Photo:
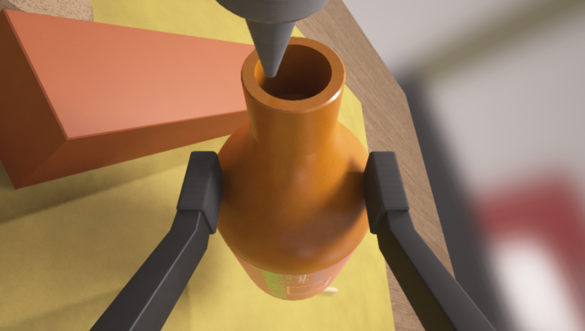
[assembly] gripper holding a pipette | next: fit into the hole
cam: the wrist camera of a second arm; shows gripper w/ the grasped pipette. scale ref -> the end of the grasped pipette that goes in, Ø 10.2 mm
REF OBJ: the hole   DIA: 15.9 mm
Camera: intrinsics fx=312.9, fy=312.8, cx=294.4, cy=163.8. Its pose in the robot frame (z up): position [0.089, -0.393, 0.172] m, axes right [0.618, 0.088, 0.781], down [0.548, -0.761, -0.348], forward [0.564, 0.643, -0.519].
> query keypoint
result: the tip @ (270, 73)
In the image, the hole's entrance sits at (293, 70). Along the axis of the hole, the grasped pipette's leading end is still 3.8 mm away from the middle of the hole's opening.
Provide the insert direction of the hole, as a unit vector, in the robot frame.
[0.76, 0.19, -0.63]
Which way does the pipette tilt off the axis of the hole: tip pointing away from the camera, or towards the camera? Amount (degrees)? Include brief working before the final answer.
Tip at (270, 73)
10 mm back along its center line: (270, 25)
If it were straight, that would be at (266, 27)
The difference has a component of 1.3 px away from the camera
At about 4.11 px/mm, that's 1.3 / 4.11 = 0.3 mm
Its tail end leans asin(0.3 / 10) = 2° that way, so its tip points towards the camera
So: Towards, 2°
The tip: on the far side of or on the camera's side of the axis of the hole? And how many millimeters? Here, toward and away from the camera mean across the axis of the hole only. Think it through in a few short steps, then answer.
Tip at (270, 73), hole at (293, 70)
Gap along the axis ≈ 3.8 mm
Pushed straight in, it lands at (271, 88)
Its miss has a component of 16.6 px towards the camera
Scale that way ≈ 3.67 px/mm
Offset = 16.6 / 3.67 = 4.5 mm
So: Camera's side, 4.5 mm
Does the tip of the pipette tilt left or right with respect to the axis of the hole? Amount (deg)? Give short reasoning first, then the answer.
Tip at (270, 73)
10 mm back along its center line: (270, 25)
If it were straight, that would be at (266, 27)
The difference has a component of 4.4 px right
At about 6.28 px/mm, that's 4.4 / 6.28 = 0.7 mm
Its tail end leans asin(0.7 / 10) = 4° that way, so its tip points left
So: Left, 4°
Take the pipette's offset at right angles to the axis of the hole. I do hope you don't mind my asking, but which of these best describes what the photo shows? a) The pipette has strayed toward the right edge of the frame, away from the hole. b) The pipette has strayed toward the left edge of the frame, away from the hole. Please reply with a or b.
b
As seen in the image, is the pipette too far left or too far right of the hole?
Too far left
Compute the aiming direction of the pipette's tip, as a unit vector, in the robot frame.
[0.72, 0.15, -0.68]
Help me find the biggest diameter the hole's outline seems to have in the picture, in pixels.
77 px
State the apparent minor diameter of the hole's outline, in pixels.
56 px
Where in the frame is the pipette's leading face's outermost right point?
(275, 73)
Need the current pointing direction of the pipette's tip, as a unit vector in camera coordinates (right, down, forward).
[-0.07, 0.52, 0.85]
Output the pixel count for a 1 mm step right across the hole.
4.9
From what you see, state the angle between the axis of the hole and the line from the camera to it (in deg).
46°
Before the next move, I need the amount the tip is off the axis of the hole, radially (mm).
6.4 mm
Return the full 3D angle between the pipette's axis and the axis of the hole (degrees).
4°
